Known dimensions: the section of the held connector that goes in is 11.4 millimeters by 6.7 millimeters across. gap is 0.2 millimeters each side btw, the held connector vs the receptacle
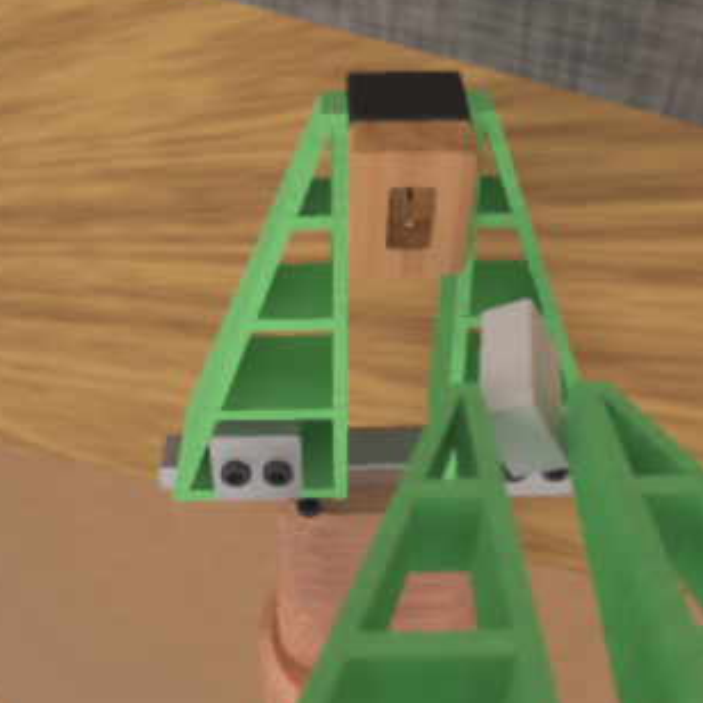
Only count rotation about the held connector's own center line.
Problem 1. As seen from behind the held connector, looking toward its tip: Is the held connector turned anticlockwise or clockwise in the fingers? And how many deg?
anticlockwise, 30°

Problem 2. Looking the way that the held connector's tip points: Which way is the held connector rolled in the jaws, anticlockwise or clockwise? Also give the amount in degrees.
anticlockwise, 30°
